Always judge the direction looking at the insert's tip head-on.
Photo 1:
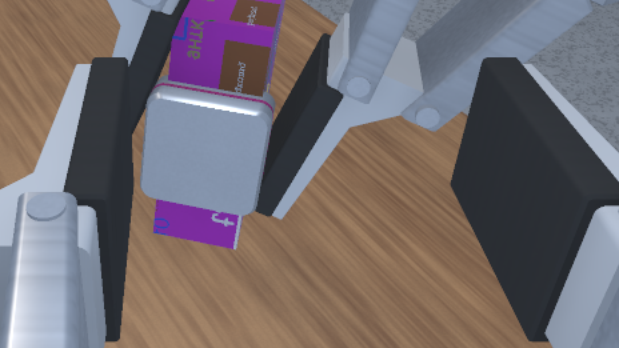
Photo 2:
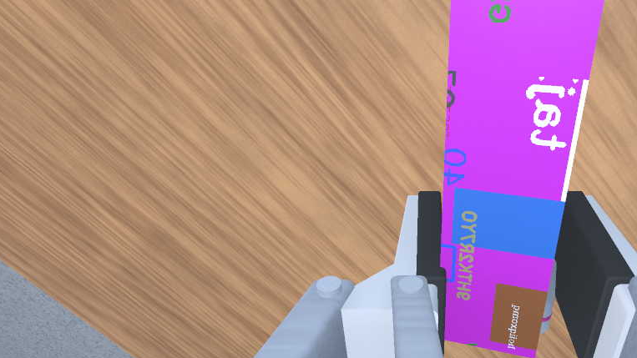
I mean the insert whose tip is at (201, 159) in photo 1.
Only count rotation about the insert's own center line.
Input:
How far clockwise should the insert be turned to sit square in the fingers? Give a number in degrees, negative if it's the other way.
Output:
16
